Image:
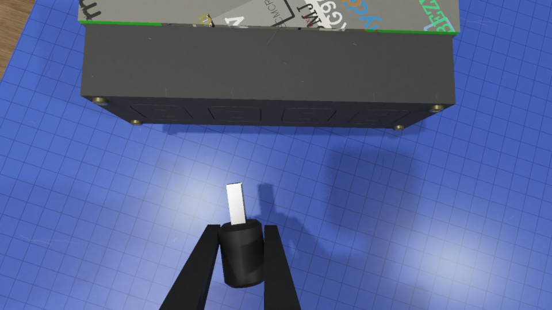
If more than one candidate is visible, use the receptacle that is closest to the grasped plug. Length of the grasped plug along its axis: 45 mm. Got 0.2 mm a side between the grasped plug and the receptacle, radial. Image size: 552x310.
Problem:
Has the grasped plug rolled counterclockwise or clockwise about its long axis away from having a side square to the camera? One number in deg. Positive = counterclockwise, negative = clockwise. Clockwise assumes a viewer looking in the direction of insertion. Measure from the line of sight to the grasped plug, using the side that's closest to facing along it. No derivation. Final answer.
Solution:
4.4
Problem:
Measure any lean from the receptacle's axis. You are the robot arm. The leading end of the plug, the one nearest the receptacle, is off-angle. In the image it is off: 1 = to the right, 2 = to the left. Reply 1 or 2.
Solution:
2
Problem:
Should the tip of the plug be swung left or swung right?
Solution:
It should be swung right.
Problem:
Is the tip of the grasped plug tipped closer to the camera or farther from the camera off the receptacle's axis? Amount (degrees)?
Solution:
2.6 degrees closer
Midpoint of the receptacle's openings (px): [236, 114]
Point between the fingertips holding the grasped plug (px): [242, 231]
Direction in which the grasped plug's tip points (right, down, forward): [-0.13, -0.99, 0.06]
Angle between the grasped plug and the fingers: 71.5 degrees
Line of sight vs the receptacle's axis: 76.6 degrees
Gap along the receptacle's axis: 33 mm
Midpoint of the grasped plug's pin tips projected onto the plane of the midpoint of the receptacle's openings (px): [236, 114]
